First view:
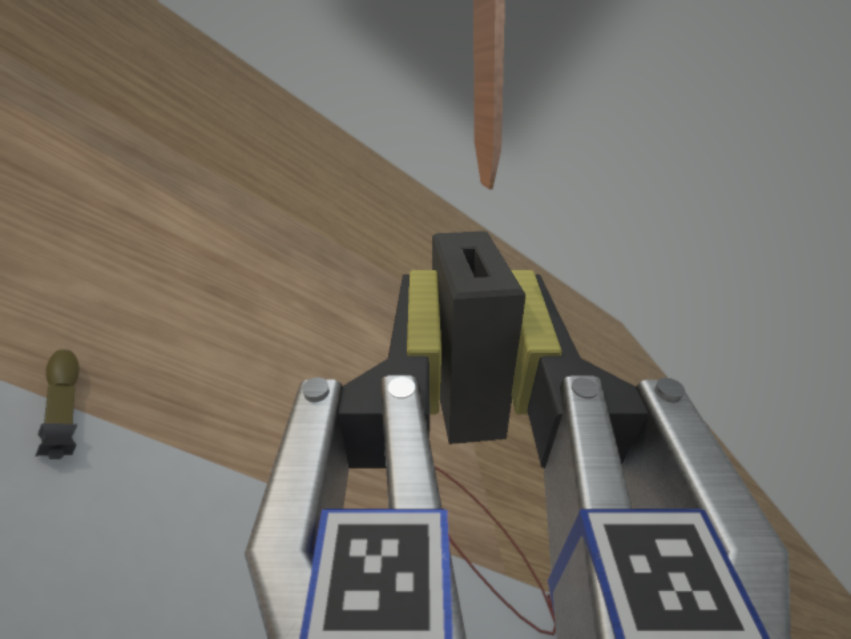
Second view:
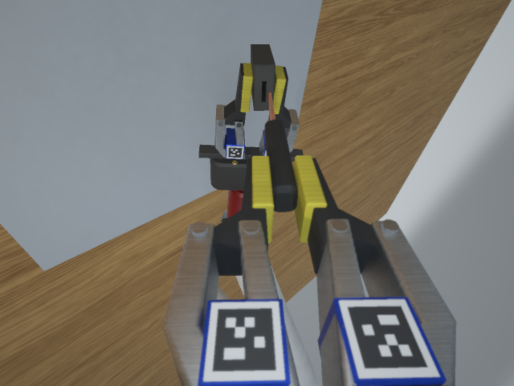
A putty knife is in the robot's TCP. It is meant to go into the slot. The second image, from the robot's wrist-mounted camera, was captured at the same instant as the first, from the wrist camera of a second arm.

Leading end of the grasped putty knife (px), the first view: [486, 186]
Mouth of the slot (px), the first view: [475, 261]
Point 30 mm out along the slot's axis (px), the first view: [483, 115]
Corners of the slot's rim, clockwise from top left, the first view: [462, 247], [475, 247], [490, 276], [475, 277]
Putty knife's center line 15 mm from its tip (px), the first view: [487, 107]
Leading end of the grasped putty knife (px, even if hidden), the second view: [269, 98]
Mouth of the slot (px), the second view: [264, 92]
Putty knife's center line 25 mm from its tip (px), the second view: [271, 114]
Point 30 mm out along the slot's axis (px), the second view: [267, 113]
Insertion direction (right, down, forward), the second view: [-0.06, -0.72, 0.69]
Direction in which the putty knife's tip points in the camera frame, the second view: [-0.02, -0.66, 0.75]
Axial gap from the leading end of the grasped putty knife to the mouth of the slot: 15.8 mm
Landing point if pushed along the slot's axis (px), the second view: [267, 88]
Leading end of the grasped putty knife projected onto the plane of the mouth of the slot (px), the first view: [482, 255]

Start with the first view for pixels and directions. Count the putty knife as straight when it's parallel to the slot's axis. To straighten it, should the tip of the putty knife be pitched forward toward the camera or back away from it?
The tip should be pitched back away from the camera.

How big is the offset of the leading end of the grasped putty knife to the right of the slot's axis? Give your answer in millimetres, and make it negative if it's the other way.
1.5

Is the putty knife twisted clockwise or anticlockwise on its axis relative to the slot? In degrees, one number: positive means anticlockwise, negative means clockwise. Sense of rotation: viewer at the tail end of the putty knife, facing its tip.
3

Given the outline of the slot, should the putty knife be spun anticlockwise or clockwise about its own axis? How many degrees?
3° clockwise

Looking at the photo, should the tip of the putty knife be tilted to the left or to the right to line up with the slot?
To the left.

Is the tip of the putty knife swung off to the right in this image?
Yes.

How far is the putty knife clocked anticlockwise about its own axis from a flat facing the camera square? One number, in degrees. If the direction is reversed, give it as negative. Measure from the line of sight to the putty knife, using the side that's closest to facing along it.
16

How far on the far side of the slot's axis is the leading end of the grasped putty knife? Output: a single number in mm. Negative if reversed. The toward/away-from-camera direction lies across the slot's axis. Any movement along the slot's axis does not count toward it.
3.4
